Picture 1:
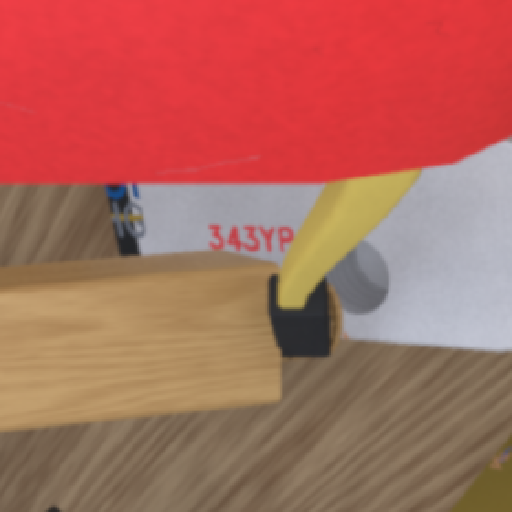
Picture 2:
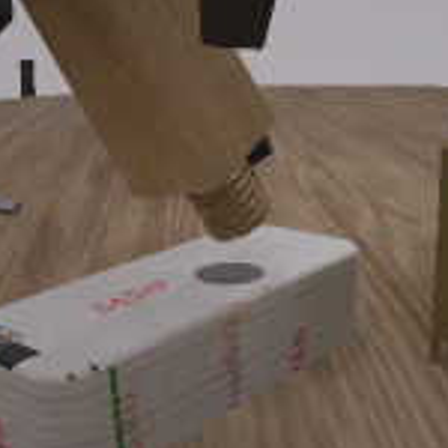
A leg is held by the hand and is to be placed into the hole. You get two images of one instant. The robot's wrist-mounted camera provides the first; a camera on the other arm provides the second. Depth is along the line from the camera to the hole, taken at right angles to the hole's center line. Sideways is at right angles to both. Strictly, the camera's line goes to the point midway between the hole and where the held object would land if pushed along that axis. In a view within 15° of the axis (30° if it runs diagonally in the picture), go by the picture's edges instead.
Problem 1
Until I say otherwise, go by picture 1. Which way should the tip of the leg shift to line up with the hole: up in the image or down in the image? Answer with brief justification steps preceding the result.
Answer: Tip at (323, 316), hole at (353, 276)
Gap along the axis ≈ 13.4 mm
Pushed straight in, it lands at (353, 296)
Its miss has a component of 16.7 px down in the image
Scale that way ≈ 4.85 px/mm
Offset = 16.7 / 4.85 = 3.4 mm
Answer: up
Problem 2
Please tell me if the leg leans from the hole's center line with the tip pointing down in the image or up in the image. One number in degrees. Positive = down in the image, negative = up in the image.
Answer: 23
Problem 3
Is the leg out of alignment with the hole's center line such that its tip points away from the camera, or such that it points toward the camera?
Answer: toward
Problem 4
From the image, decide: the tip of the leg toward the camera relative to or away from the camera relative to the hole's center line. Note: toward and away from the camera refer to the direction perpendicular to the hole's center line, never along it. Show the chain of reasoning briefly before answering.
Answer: Picture 1: tip at (323, 316), hole at (353, 276)
Picture 2: tip at (241, 220), hole at (229, 273)
Let g be the gap along the axis, d the offset away from picture 1's camera, and s the offset downward in picture 1
s ≈ 3.5 mm
In picture 1 it looks 9.4 mm out along the axis: 0.54 g + 0.84 d - 0.01 s = 9.4
In picture 2 it looks 11.7 mm out along the axis: 0.95 g - 0.31 d - 0.05 s = 11.7
Solving: g = 13.4 mm, d = 2.6 mm
Answer: away
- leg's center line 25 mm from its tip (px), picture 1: (209, 327)
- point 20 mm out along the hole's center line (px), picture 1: (306, 306)
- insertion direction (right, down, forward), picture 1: [0.45, -0.44, 0.78]
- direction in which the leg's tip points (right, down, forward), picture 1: [0.82, -0.17, 0.55]
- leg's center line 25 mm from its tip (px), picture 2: (187, 128)
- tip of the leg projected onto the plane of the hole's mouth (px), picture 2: (242, 277)
